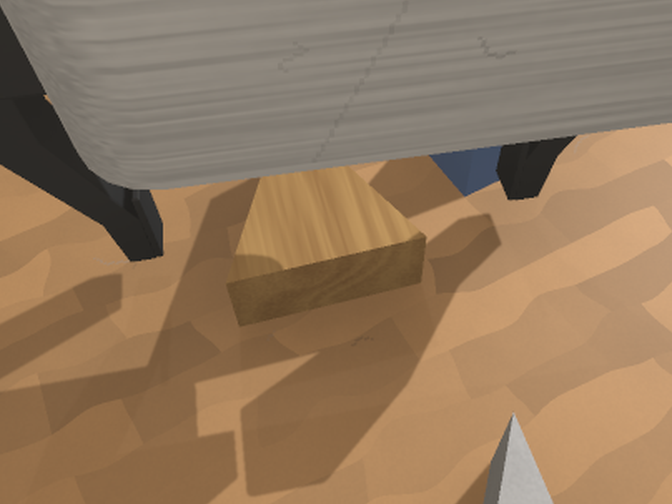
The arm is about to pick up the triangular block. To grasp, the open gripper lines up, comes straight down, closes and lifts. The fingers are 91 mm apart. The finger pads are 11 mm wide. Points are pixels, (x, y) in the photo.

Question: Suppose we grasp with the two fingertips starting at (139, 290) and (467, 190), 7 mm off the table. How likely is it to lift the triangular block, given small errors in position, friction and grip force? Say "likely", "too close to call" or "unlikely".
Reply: likely
